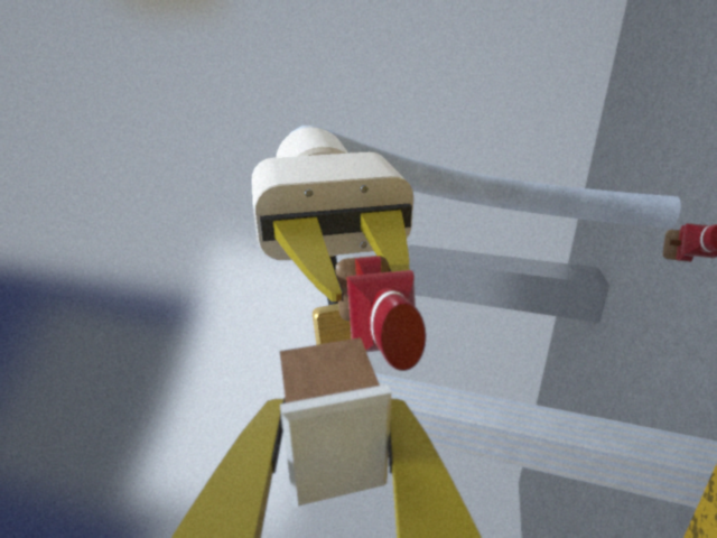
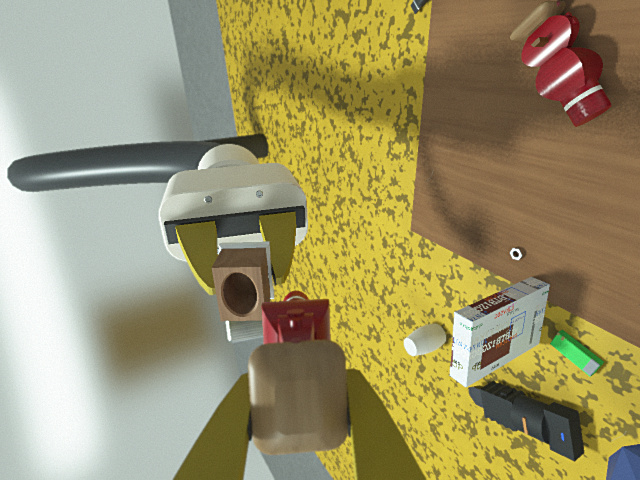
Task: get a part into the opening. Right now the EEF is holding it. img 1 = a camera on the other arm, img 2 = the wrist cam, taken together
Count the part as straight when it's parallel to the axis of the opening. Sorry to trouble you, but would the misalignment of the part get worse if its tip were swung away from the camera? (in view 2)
Yes

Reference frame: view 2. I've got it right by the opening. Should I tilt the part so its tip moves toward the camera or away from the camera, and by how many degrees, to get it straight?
Tip toward the camera, 20°

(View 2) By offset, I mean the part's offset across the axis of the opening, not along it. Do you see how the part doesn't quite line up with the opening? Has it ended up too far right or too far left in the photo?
It's ended up too far right.

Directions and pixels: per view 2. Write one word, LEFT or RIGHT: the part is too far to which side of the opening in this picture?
RIGHT
